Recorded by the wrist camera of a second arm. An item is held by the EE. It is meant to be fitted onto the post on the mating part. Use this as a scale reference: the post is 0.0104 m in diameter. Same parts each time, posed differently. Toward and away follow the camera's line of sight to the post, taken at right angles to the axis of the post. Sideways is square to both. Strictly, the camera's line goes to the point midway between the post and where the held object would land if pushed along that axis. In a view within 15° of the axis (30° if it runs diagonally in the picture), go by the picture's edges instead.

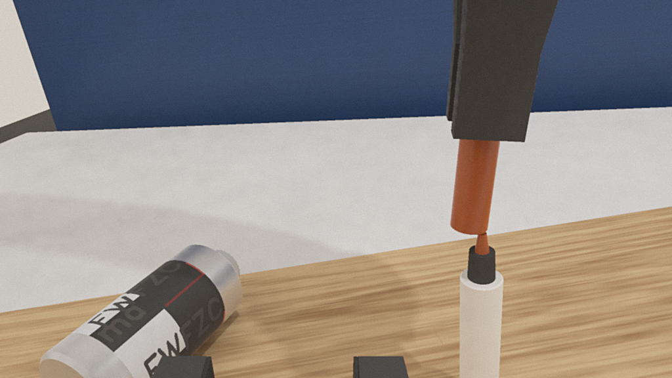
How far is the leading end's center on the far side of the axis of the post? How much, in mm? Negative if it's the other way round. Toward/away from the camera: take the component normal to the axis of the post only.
2.2
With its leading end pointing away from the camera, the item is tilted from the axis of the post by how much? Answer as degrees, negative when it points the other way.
-3
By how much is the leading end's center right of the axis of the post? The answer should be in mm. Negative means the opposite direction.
-4.8
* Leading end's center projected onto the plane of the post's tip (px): (468, 229)
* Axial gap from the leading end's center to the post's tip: 1.2 mm

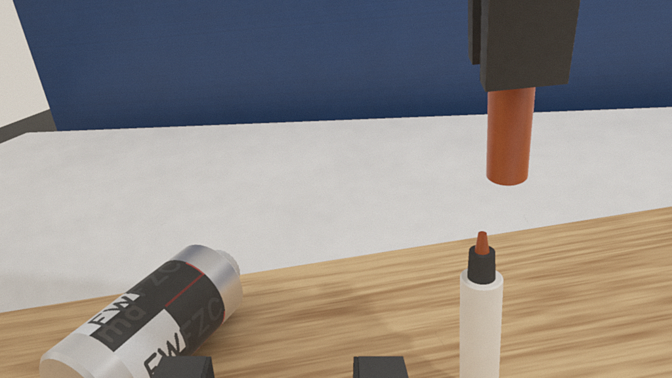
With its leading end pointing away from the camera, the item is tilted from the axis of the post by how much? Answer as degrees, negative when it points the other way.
9
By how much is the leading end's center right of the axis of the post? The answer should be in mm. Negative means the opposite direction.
7.4
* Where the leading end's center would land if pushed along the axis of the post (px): (504, 233)
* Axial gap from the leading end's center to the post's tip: 22.6 mm

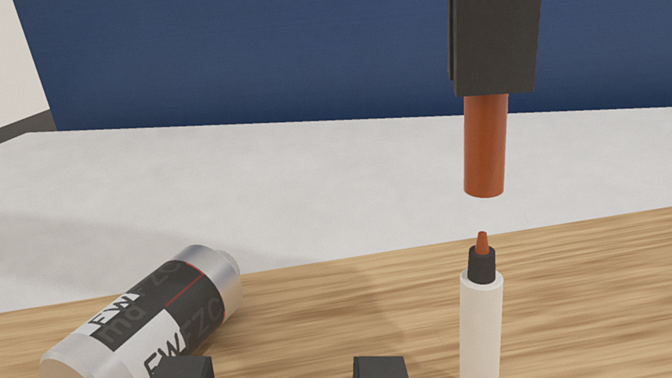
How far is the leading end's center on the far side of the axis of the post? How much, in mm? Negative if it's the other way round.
0.0
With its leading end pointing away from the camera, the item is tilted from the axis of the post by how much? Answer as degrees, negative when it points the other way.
0
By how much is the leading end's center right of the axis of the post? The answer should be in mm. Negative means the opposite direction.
0.0
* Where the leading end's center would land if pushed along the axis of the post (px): (482, 233)
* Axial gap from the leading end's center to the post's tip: 17.1 mm

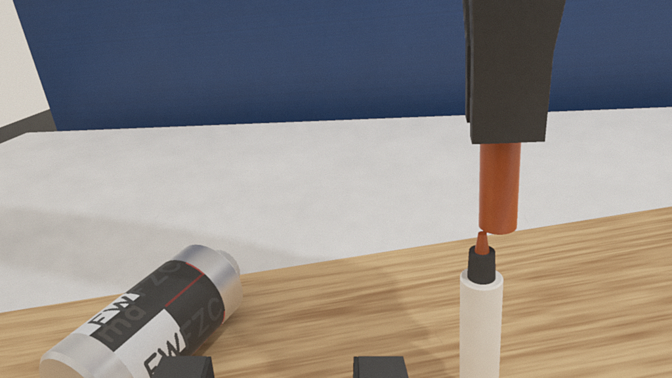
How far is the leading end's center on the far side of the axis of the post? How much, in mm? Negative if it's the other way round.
5.2
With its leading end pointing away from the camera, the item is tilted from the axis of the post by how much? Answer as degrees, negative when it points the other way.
-1
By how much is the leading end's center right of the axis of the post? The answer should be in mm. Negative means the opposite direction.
5.1
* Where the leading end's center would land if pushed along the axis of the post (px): (497, 227)
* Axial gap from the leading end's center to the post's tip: 0.3 mm

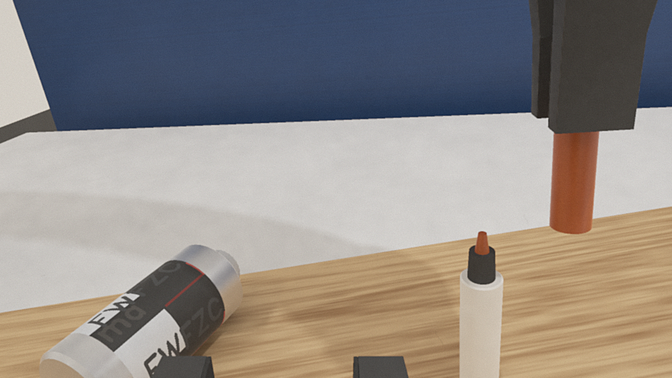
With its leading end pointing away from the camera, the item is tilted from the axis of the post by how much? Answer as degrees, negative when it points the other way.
-5
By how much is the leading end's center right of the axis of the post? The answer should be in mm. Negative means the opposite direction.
28.6
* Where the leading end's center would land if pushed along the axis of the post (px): (569, 231)
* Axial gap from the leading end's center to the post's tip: 1.9 mm

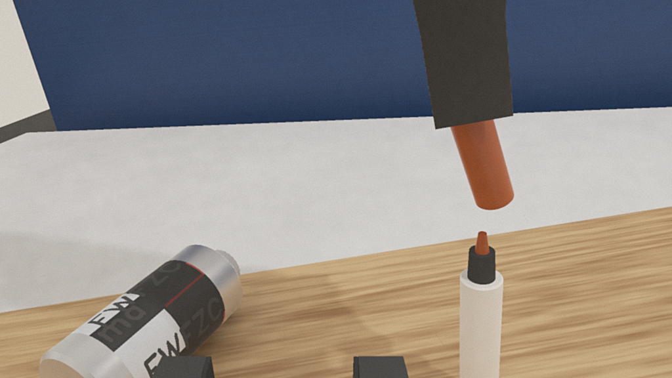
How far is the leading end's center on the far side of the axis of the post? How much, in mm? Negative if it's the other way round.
2.1
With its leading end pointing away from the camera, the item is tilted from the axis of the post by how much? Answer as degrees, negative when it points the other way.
14
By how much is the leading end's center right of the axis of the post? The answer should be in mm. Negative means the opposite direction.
3.8
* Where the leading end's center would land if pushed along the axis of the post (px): (493, 230)
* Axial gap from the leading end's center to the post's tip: 13.2 mm
